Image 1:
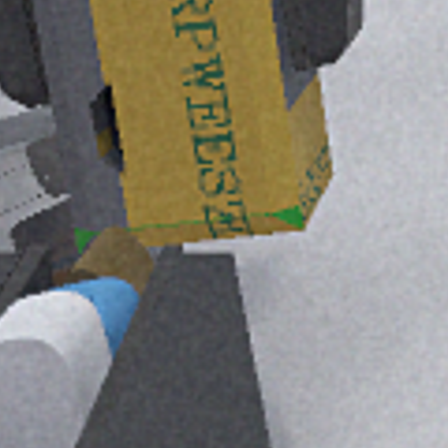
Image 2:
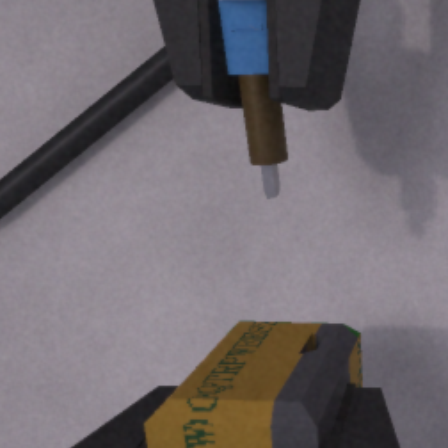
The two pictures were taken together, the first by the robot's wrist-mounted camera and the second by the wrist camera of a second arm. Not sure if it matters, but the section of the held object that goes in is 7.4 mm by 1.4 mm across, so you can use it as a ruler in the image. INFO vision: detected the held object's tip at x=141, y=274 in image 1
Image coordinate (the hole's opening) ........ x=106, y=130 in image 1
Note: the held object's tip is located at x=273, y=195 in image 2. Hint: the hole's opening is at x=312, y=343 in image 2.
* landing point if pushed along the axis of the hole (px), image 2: x=283, y=324
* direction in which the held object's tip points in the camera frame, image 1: [-0.09, -0.24, 0.97]
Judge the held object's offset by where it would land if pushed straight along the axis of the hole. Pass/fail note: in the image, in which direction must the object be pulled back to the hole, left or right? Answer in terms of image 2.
Right
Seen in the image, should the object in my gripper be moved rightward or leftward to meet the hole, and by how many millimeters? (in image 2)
Rightward, 4.2 mm
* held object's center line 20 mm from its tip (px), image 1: x=90, y=352
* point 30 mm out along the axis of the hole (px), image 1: x=8, y=209
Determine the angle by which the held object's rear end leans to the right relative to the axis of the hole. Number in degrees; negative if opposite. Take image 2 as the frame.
-3
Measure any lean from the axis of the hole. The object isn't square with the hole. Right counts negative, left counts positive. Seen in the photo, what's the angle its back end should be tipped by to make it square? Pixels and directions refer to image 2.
-3°
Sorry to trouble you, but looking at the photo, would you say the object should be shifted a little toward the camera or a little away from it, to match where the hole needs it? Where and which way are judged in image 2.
toward
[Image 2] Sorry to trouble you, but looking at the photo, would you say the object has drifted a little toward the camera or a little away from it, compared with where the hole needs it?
away
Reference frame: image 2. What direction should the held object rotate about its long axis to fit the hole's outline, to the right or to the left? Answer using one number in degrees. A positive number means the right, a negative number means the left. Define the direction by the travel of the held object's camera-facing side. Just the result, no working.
-5
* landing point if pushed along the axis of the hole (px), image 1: x=191, y=212
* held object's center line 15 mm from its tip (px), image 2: x=260, y=91
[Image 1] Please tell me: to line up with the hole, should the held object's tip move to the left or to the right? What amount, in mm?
7.3 mm left
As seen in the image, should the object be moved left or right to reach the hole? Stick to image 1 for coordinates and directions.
Left
